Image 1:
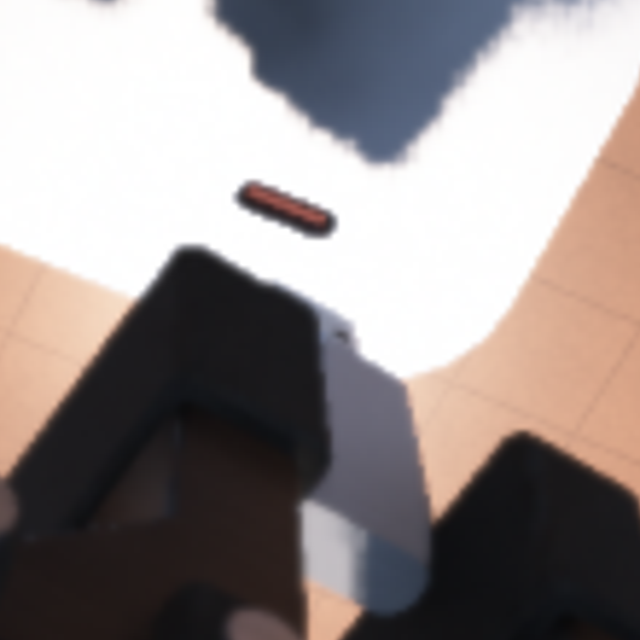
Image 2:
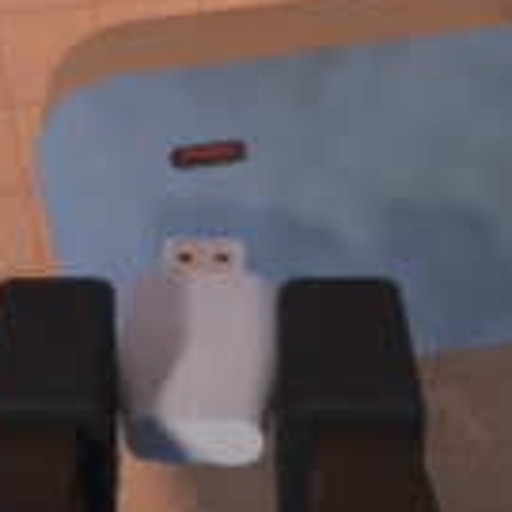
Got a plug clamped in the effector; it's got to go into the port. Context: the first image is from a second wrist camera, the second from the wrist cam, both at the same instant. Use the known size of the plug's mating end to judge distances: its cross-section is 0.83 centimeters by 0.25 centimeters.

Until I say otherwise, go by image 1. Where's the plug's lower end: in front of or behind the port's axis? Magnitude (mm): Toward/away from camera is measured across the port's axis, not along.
0 mm

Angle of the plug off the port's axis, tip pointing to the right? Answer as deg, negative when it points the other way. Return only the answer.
-1.2

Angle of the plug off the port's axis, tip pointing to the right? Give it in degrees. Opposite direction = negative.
-1.2

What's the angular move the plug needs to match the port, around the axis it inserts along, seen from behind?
8.4 degrees counterclockwise

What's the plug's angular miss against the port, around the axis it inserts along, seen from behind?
8.4 degrees clockwise

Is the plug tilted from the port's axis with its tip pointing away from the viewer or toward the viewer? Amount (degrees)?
toward, 2.2 degrees
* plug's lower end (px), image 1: [306, 309]
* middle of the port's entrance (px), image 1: [286, 210]
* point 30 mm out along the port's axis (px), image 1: [304, 433]
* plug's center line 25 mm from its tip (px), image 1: [337, 544]
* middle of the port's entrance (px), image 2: [208, 155]
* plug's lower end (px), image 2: [204, 247]
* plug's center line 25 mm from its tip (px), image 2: [194, 432]
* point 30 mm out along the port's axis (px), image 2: [211, 342]
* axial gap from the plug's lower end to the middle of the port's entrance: 15 mm
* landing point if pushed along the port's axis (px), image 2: [204, 160]
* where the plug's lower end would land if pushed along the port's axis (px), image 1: [297, 206]
